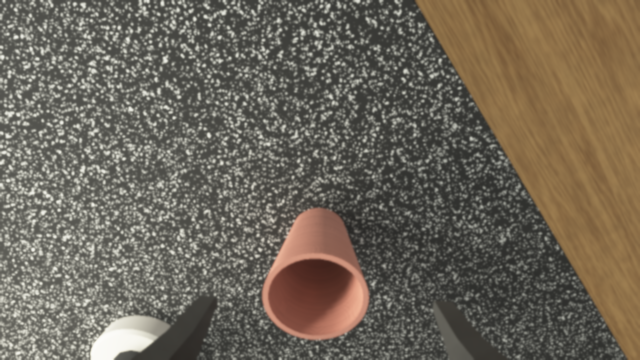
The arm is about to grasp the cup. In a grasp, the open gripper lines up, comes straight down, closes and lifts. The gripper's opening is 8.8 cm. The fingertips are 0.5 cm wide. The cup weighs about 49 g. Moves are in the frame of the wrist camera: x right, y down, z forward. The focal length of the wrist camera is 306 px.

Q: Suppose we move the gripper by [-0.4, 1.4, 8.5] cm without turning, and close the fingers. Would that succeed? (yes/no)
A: yes

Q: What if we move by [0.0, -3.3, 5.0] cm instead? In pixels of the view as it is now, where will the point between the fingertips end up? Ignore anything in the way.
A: [323, 209]

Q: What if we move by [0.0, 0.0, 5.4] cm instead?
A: [322, 265]
